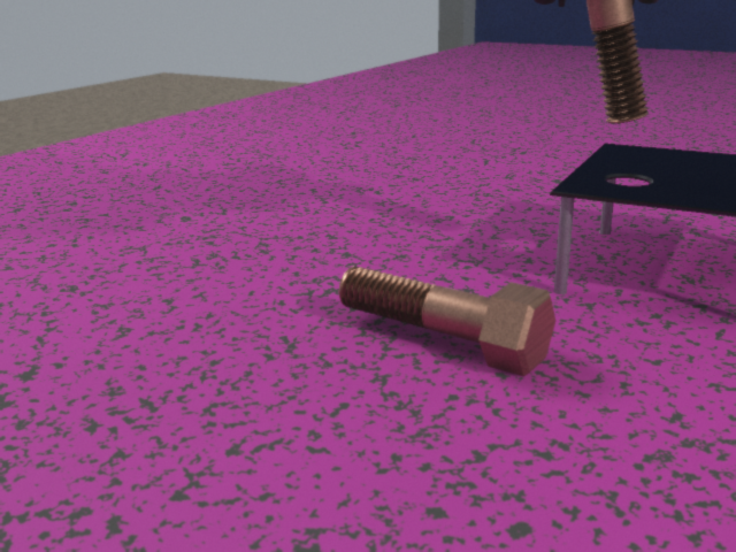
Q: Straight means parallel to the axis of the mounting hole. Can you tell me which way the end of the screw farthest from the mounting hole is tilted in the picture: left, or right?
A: Left
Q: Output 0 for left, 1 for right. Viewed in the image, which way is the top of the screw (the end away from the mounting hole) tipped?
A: 0
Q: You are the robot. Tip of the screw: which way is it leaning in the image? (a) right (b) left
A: a
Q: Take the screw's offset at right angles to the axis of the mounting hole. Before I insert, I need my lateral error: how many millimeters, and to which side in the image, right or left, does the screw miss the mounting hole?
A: 2.6 mm, left
